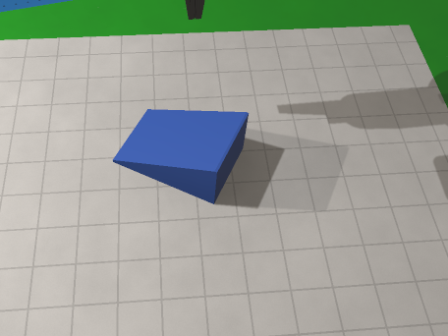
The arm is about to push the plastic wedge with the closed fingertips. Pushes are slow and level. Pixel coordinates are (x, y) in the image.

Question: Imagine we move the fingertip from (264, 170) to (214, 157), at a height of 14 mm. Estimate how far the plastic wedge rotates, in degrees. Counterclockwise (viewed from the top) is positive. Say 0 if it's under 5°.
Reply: 0
